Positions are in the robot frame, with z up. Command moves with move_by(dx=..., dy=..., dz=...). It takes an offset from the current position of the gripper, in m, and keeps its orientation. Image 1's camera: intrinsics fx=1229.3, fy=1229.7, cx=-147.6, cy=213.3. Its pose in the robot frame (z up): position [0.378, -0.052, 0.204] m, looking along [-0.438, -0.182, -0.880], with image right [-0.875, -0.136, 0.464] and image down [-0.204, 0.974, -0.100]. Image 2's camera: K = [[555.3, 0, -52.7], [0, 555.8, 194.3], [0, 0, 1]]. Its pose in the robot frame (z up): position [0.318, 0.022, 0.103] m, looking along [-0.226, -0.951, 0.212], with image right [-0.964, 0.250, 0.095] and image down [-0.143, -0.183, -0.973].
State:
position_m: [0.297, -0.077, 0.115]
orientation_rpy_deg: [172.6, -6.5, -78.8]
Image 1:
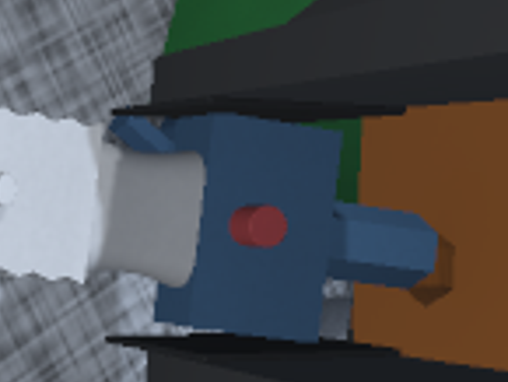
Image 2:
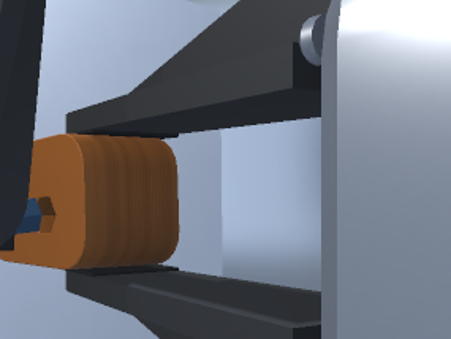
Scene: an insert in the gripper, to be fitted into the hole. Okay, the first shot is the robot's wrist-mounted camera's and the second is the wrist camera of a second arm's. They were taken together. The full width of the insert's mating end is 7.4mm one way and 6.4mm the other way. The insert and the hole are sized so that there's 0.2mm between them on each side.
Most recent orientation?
[172.6, -6.5, -78.8]

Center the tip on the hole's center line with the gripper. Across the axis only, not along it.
move_by(dx=0.000, dy=0.001, dz=0.000)
